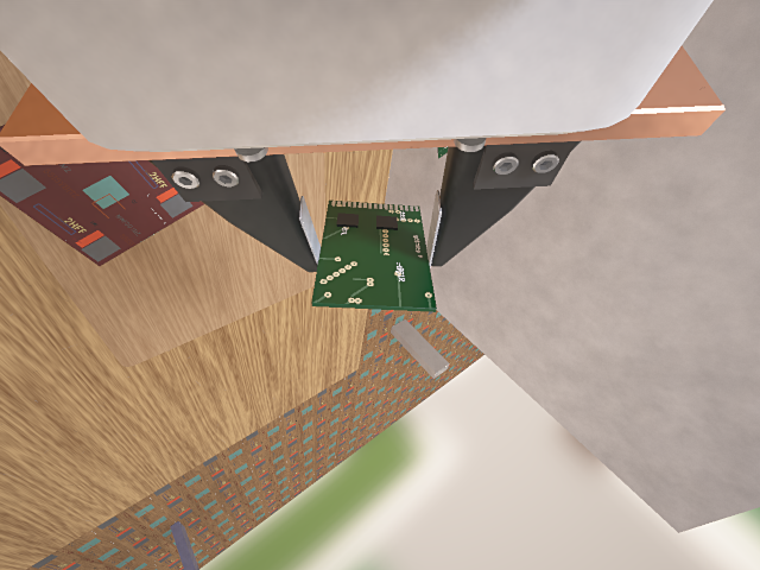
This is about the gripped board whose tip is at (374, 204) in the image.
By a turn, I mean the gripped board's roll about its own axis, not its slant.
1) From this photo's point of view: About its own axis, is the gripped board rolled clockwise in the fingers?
yes
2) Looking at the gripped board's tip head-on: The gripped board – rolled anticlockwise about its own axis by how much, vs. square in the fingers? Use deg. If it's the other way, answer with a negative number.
7
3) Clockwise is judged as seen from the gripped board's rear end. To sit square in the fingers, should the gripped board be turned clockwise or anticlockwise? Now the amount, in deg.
7° anticlockwise
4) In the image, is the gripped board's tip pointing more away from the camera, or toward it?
away
